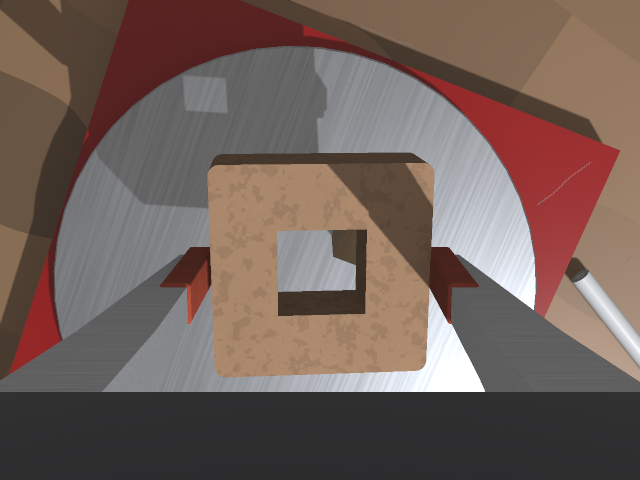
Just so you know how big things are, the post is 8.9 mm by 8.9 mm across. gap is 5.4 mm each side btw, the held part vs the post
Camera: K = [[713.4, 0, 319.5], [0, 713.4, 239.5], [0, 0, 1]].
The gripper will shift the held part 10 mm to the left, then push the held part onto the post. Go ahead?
No. That move goes the wrong way. Tilt the held part's rear end 5 degrees to the left and 5 degrees toward the top of the picture, pivoting on its leading end. Twist it 21 degrees clockwise, as seen from its rear end. Move the held part 10 mm to the right. Then push it straight on.
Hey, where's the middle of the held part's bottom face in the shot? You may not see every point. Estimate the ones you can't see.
[316, 252]
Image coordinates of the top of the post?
[355, 246]
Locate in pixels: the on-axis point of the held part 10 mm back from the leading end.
[319, 264]
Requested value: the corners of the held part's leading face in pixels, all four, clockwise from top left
[211, 153], [418, 152], [410, 342], [218, 348]
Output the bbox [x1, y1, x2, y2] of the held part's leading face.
[211, 152, 418, 348]
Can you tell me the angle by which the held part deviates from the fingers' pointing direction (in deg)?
5 degrees
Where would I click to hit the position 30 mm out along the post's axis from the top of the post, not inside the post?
[361, 273]
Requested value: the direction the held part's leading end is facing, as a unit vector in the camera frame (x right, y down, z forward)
[-0.09, -0.26, 0.96]
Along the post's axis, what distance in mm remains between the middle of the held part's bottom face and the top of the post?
Unclear from nearly end-on: probably 2 to 22 mm. A look from the side would help.
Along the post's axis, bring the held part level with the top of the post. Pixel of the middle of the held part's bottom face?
[316, 246]
